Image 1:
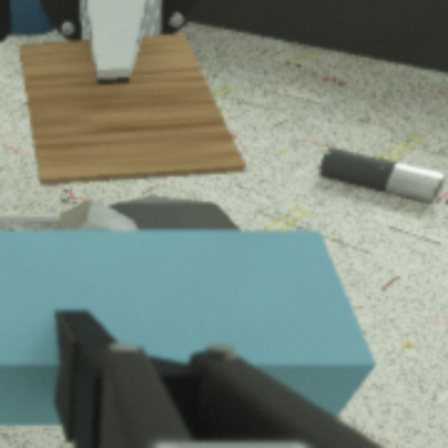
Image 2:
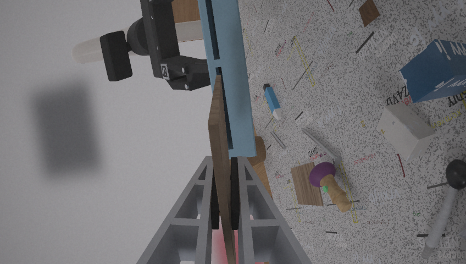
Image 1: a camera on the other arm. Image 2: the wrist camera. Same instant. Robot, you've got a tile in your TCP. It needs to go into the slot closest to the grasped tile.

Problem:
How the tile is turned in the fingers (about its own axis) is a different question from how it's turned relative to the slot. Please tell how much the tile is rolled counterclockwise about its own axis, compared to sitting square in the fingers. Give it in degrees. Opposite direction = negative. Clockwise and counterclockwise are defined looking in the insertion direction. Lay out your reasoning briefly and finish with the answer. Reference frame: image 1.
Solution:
Across its leading end, its midline runs from x=40, y=182 to x=244, y=169
Square in the fingers, that would run from x=40, y=191 to x=246, y=160
So it's rolled about 6° counterclockwise
Answer: 6

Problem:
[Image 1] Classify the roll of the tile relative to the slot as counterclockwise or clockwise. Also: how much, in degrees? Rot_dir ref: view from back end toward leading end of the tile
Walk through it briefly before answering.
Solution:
Across its leading end, its midline runs from x=40, y=182 to x=244, y=169
Matched to the slot, that would run from x=40, y=178 to x=243, y=173
So it's rolled about 3° clockwise
Answer: clockwise, 3°

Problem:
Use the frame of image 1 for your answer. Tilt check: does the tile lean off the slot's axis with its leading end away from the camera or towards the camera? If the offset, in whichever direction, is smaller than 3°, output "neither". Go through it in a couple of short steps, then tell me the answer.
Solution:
Leading end at x=142, y=175
30 mm back along its center line: x=123, y=114
If it were straight, that would be at x=127, y=109
The difference has a component of 3.0 px away from the camera
At about 2.86 px/mm, that's 3.0 / 2.86 = 1.0 mm
Its back end leans asin(1.0 / 30) = 2° that way, so its leading end points towards the camera
Answer: neither

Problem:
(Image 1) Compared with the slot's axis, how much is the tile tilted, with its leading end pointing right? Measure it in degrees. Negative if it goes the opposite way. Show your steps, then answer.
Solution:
Leading end at x=142, y=175
30 mm back along its center line: x=123, y=114
If it were straight, that would be at x=127, y=109
The difference has a component of 5.6 px left
At about 3.54 px/mm, that's 5.6 / 3.54 = 1.6 mm
Its back end leans asin(1.6 / 30) = 3° that way, so its leading end points right
Answer: 3

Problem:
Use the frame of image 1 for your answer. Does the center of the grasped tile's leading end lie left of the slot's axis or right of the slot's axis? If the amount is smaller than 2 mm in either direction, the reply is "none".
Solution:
none

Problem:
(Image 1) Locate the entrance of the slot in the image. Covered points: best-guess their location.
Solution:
x=160, y=246

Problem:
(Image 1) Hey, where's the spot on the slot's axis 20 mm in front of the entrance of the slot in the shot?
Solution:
x=148, y=192

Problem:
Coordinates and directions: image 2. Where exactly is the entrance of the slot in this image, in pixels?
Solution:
x=224, y=110

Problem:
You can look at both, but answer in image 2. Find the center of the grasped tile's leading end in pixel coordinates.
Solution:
x=223, y=126

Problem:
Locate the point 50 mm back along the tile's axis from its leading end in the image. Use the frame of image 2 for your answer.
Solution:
x=224, y=174

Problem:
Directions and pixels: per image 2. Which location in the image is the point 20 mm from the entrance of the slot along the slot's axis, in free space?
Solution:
x=223, y=122

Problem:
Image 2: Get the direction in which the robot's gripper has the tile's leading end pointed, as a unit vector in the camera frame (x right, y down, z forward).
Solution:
[-0.04, -0.36, 0.93]

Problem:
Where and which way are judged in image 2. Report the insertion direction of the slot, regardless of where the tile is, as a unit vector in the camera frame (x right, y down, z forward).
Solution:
[0.01, -0.40, 0.92]

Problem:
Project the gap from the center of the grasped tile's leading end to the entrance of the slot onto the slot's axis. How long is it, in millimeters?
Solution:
27.1 mm

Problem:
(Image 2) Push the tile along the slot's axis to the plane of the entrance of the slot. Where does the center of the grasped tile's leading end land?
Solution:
x=225, y=109

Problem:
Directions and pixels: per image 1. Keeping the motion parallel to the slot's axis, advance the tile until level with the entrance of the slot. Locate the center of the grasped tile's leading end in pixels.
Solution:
x=158, y=247
